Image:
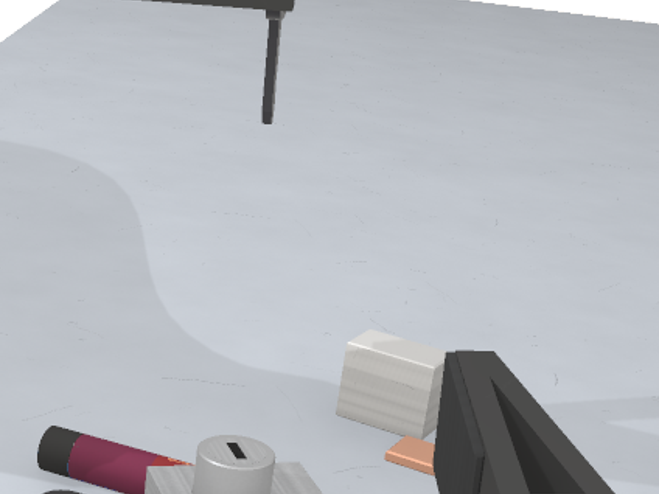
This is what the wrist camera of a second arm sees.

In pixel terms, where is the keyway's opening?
(236, 450)

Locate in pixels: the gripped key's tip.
(267, 123)

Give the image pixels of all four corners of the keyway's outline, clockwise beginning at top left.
(225, 442), (236, 442), (247, 458), (236, 459)

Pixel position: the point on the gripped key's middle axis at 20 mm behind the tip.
(275, 26)

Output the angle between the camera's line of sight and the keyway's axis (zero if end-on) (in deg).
65 degrees

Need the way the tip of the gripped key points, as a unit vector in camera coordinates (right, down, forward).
[-0.07, 0.92, 0.38]

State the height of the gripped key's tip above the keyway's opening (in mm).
80 mm

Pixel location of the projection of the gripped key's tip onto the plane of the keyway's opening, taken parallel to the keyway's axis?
(226, 457)

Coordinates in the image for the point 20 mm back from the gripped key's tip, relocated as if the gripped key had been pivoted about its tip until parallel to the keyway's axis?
(278, 27)

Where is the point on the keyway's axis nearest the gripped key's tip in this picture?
(277, 120)

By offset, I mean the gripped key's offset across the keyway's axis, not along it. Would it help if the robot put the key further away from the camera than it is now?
Yes

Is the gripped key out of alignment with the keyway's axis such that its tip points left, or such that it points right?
Right

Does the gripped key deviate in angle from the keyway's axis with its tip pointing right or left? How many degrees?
Right, 2 degrees

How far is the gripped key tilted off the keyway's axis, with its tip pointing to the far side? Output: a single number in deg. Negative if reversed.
-4

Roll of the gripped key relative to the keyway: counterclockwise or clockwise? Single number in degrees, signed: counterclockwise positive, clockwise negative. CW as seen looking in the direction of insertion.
-23
